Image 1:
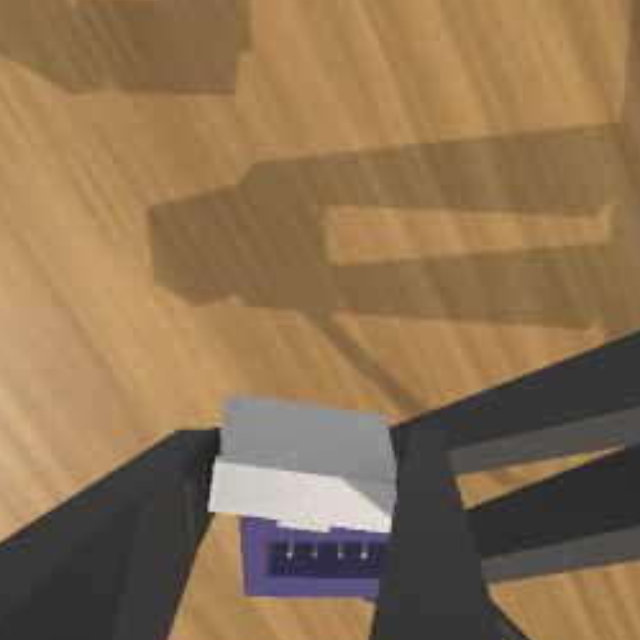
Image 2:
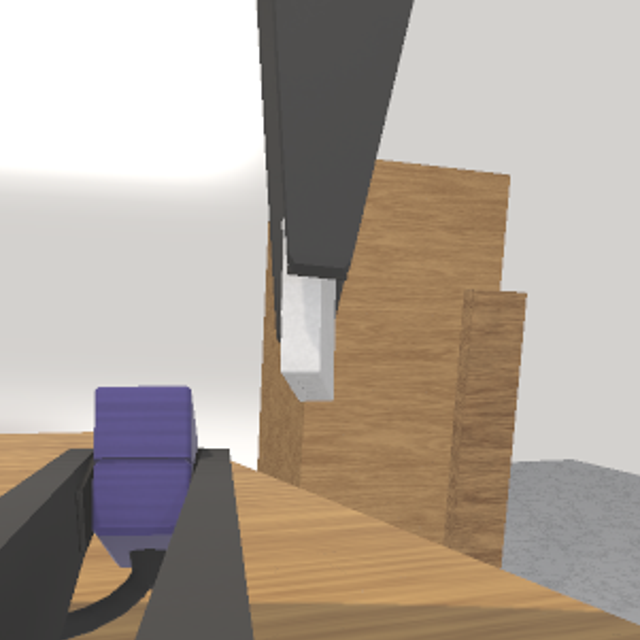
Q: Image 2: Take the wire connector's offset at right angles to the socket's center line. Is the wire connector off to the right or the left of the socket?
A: It's off to the right.
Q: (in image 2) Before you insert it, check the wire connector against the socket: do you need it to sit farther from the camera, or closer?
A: Closer
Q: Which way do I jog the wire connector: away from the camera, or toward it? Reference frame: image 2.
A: toward
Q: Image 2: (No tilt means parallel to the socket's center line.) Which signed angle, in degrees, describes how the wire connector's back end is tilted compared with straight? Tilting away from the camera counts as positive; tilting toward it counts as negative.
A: -7°
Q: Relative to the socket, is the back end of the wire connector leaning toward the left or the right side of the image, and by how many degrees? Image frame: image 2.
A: Toward the right side, 3 degrees
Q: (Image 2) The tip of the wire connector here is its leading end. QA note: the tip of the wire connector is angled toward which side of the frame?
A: Left
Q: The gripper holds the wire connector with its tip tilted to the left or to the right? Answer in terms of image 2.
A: The tip is tilted to the left.
